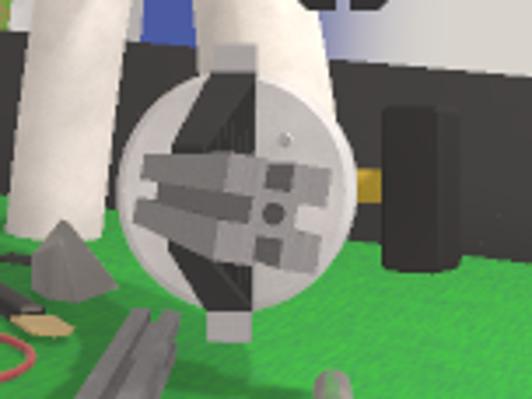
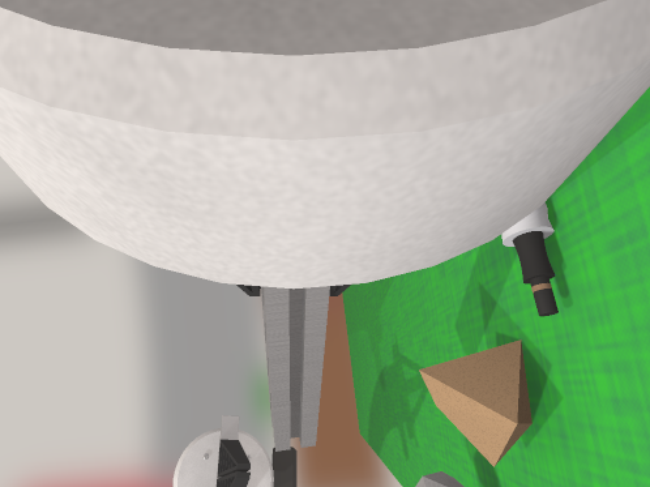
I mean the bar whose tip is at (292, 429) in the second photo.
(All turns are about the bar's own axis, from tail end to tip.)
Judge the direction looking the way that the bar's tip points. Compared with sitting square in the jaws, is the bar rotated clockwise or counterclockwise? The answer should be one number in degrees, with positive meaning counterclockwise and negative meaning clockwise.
9

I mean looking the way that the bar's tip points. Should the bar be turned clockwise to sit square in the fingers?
yes
